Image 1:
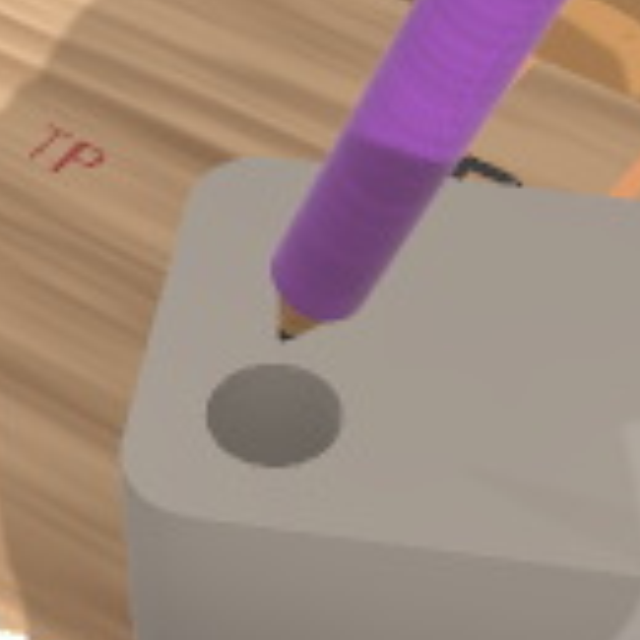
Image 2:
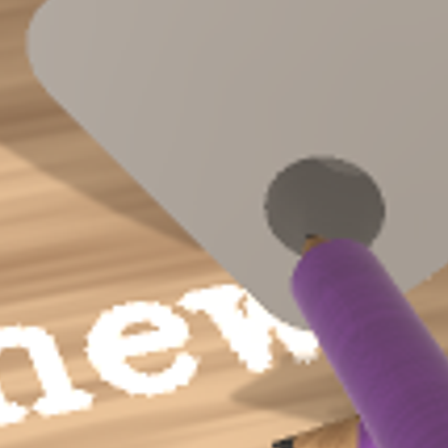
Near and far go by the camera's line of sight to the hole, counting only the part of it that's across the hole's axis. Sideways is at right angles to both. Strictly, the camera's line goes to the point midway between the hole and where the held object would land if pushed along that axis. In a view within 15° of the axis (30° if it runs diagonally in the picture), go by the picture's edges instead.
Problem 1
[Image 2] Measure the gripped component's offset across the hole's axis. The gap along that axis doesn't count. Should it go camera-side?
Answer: No.
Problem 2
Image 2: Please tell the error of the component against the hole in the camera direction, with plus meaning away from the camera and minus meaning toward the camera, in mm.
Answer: -1.0 mm
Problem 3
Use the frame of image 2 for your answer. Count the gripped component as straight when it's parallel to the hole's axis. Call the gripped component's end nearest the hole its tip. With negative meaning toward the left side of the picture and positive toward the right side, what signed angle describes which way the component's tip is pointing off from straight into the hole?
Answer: -19°
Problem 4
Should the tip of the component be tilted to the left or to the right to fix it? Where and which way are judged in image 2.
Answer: The tip should be tilted to the right.
